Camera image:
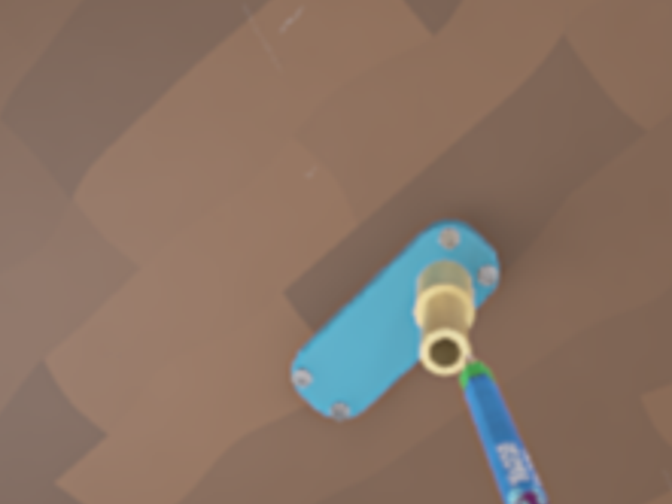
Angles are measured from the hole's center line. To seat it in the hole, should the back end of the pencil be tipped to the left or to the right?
left
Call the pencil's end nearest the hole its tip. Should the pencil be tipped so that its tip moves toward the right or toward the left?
Its tip should move toward the right.
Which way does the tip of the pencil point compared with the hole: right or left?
Left
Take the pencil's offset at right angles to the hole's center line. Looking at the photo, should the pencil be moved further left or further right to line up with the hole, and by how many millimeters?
Further left, 5.3 mm
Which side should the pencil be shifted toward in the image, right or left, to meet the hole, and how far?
Left, 5.3 mm
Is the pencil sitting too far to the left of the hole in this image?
No
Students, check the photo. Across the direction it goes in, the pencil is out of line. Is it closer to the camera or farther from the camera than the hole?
Closer
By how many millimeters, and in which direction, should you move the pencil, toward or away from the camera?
1.5 mm away from the camera
